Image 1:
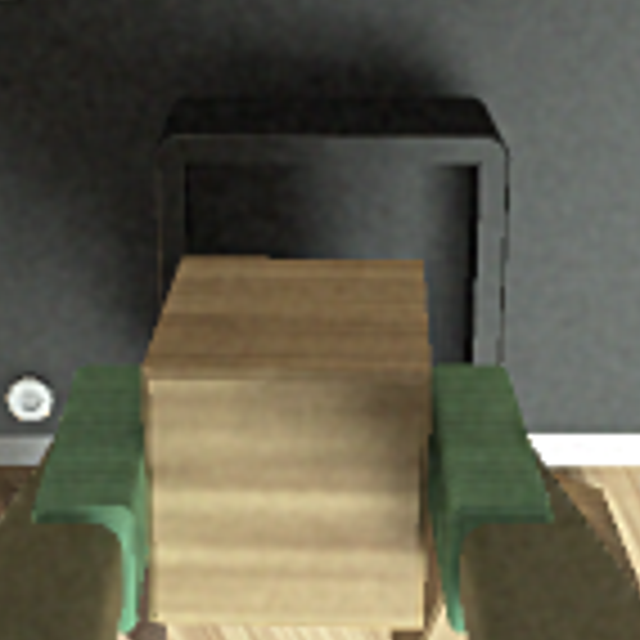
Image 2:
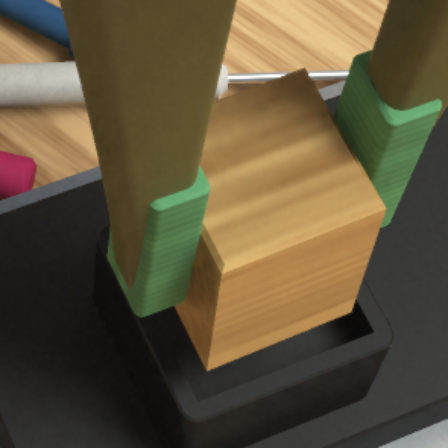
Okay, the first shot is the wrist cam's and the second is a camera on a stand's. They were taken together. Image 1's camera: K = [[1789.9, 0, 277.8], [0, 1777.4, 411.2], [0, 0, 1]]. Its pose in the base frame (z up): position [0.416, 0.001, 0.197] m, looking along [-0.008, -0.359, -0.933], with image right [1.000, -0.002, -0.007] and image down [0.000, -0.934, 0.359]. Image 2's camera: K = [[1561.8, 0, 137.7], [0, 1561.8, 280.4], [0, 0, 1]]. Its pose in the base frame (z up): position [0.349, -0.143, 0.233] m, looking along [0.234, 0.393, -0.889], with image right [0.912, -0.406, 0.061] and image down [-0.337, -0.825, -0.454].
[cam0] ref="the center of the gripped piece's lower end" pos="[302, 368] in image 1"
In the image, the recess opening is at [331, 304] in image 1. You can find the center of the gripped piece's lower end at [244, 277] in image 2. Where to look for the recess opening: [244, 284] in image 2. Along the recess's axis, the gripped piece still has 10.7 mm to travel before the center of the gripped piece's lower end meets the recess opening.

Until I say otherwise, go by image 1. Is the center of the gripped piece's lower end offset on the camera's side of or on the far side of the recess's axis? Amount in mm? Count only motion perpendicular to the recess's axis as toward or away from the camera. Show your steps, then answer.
Image 1: leading end at [302, 368], recess at [331, 304]
Image 2: leading end at [244, 277], recess at [244, 284]
Let g be the gap along the axis, d the offset away from image 1's camera, and s the offset to the right in image 1
s ≈ -3.2 mm
In image 1 it looks 6.2 mm out along the axis: 0.3 g + 0.95 d + 0.03 s = 6.2
In image 2 it looks 1.1 mm out along the axis: 0.47 g - 0.66 d + 0.59 s = 1.1
Solving: g = 10.9 mm, d = 3.2 mm
Answer: far side, 3.2 mm

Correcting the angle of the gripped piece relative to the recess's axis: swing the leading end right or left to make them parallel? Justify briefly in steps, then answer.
Leading end at [302, 368]
30 mm back along its center line: [287, 490]
If it were straight, that would be at [304, 488]
The difference has a component of 17.5 px left
At about 11.97 px/mm, that's 17.5 / 11.97 = 1.5 mm
Its tail end leans asin(1.5 / 30) = 3° that way, so its leading end points right
Answer: left

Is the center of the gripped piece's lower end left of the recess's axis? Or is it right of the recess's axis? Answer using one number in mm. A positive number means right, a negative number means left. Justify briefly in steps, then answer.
Leading end at [302, 368], recess at [331, 304]
Gap along the axis ≈ 10.7 mm
Pushed straight in, it lands at [302, 334]
Its miss has a component of 30.5 px left
Scale that way ≈ 9.58 px/mm
Offset = 30.5 / 9.58 = 3.2 mm
Answer: -3.2

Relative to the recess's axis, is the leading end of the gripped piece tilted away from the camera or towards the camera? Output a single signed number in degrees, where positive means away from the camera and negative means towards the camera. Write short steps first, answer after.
Leading end at [302, 368]
30 mm back along its center line: [287, 490]
If it were straight, that would be at [304, 488]
The difference has a component of 0.9 px away from the camera
At about 10.91 px/mm, that's 0.9 / 10.91 = 0.1 mm
Its tail end leans asin(0.1 / 30) = 0° that way
Answer: 0
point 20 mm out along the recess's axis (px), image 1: [335, 368]
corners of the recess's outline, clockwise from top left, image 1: [184, 164], [481, 163], [470, 437], [190, 437]
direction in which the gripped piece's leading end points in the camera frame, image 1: [0.06, -0.36, 0.93]
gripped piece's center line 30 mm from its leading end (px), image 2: [262, 176]
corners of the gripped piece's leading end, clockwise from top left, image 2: [146, 242], [278, 191], [343, 311], [208, 367]
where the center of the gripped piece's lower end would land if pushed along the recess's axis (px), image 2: [236, 308]
